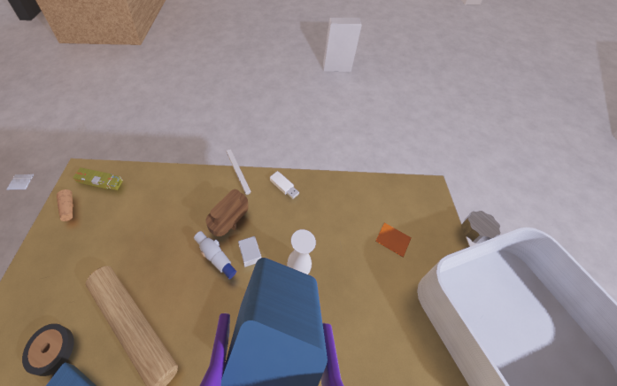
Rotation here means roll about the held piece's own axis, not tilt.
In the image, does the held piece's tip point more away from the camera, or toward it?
Away
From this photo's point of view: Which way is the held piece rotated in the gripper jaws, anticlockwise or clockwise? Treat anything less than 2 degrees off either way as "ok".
Clockwise
